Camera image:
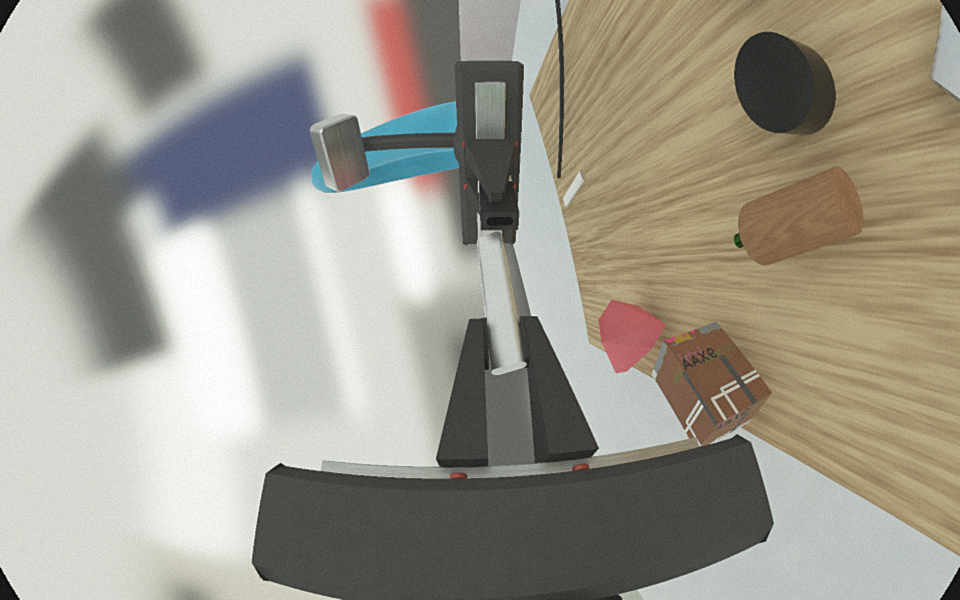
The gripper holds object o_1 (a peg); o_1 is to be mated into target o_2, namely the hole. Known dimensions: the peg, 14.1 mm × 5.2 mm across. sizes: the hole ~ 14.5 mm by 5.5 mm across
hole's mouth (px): [499, 221]
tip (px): [489, 238]
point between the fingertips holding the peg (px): [503, 321]
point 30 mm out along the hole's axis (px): [504, 255]
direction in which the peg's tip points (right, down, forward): [-0.08, -0.75, 0.66]
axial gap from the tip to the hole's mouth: 0.4 cm
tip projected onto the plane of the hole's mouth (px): [488, 234]
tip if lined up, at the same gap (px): [500, 225]
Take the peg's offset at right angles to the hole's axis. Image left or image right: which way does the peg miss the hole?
Image left
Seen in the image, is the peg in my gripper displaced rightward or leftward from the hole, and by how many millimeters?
Leftward, 7 mm
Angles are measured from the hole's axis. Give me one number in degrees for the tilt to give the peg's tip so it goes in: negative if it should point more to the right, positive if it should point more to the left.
-2°
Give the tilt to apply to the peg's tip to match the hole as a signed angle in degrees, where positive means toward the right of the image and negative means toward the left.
+2°
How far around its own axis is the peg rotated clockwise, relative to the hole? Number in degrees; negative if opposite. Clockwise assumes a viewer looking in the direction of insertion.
-24
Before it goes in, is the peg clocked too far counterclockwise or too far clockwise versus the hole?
counterclockwise
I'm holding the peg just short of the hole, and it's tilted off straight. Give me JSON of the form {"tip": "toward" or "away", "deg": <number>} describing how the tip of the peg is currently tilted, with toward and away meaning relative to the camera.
{"tip": "toward", "deg": 4}
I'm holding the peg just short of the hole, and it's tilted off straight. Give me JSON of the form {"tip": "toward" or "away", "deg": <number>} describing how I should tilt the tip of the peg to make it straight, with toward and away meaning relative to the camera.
{"tip": "away", "deg": 4}
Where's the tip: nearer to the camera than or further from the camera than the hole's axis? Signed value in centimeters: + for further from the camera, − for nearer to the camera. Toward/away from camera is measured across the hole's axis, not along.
0.7
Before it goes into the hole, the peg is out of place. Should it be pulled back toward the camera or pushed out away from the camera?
Pulled back
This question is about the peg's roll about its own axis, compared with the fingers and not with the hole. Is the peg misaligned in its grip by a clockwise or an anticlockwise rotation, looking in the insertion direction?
Anticlockwise
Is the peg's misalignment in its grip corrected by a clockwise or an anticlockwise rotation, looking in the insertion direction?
Clockwise
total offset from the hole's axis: 1.0 cm
